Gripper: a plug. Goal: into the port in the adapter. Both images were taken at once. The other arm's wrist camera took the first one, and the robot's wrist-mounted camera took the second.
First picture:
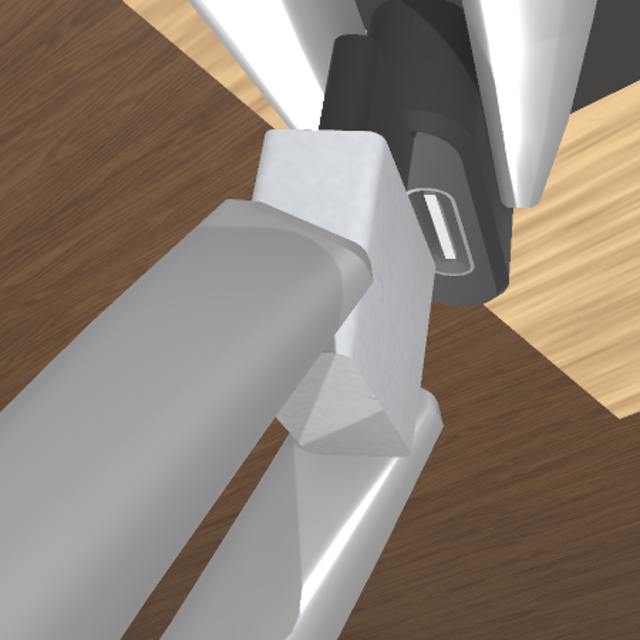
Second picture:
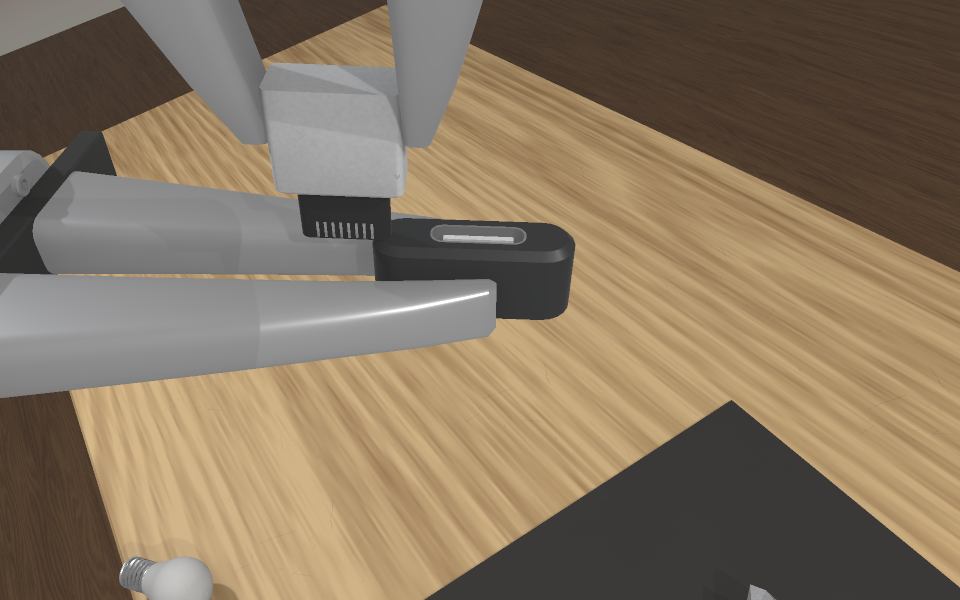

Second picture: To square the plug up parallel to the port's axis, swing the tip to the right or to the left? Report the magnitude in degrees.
right, 1°
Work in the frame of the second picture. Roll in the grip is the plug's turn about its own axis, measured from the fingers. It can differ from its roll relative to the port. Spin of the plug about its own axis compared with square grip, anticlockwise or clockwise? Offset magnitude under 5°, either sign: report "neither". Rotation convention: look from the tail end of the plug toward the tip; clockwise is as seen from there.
neither
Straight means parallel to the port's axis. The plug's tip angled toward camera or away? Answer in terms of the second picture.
away
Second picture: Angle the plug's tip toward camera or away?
toward
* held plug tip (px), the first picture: [376, 94]
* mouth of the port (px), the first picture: [440, 234]
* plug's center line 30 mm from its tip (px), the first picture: [330, 385]
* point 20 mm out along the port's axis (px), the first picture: [426, 392]
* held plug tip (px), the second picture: [347, 233]
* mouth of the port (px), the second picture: [478, 234]
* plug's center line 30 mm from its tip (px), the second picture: [334, 90]
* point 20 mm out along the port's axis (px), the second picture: [481, 142]
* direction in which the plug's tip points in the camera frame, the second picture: [-0.04, 0.75, 0.67]
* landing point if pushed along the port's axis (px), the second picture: [347, 234]
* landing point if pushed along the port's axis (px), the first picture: [377, 91]
